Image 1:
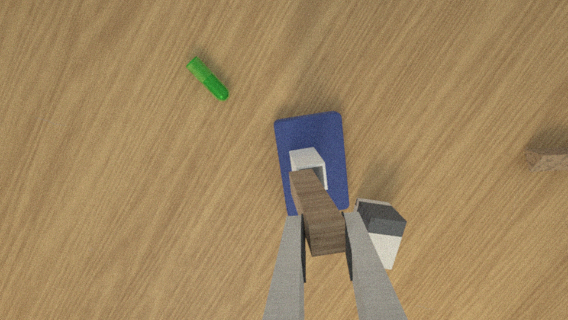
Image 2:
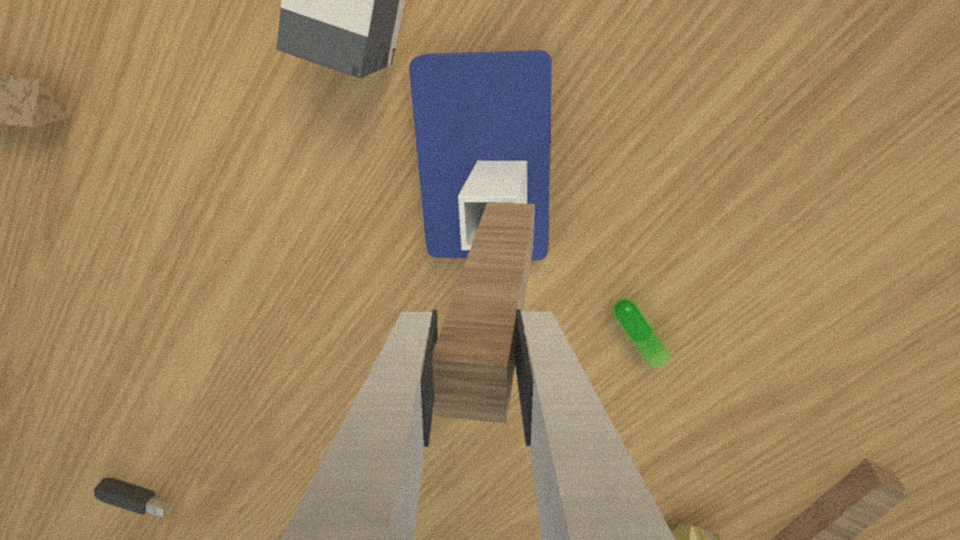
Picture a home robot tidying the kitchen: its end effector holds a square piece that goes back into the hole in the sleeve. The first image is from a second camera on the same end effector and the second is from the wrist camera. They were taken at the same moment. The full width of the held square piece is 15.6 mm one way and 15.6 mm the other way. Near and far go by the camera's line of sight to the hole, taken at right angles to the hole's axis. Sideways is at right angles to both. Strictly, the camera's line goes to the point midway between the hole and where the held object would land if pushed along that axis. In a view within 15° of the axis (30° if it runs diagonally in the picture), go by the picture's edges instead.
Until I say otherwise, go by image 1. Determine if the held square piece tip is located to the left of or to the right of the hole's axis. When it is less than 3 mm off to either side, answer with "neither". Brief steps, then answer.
Tip at (301, 181), hole at (312, 178)
Gap along the axis ≈ 0.5 mm
Pushed straight in, it lands at (301, 180)
Its miss has a component of 10.8 px to the left
Scale that way ≈ 1.47 px/mm
Offset = 10.8 / 1.47 = 7.3 mm
=> Left
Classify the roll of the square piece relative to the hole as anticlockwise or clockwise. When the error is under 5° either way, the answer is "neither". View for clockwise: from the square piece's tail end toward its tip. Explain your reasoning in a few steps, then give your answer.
Across its tip, its midline runs from (290, 182) to (312, 179)
Matched to the hole, that would run from (290, 183) to (312, 179)
So it's rolled about 2° clockwise
=> neither
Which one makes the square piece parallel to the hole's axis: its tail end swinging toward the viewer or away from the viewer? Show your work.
Tip at (301, 181)
50 mm back along its center line: (314, 209)
If it were straight, that would be at (314, 213)
The difference has a component of 3.6 px toward the viewer
At about 1.7 px/mm, that's 3.6 / 1.7 = 2.1 mm
Its tail end leans asin(2.1 / 50) = 2° that way, so its tip points away from the viewer
=> Away
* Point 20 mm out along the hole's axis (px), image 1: (317, 189)
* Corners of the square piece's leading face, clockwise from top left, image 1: (288, 171), (311, 168), (313, 190), (291, 193)
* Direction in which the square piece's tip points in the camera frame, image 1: [-0.09, -0.24, 0.97]
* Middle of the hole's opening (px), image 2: (488, 224)
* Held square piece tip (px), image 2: (510, 224)
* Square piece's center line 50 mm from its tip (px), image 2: (490, 306)
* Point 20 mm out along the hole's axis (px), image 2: (479, 249)
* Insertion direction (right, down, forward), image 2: [0.15, -0.46, 0.88]
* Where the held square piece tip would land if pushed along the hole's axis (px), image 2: (510, 224)
